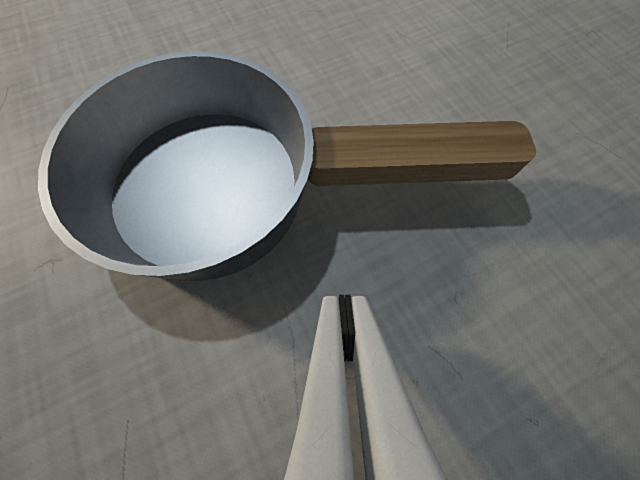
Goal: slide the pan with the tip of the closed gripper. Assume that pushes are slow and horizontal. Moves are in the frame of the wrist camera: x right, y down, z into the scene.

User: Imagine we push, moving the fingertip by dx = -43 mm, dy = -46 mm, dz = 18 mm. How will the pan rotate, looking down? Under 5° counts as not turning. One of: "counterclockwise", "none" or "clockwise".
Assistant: none
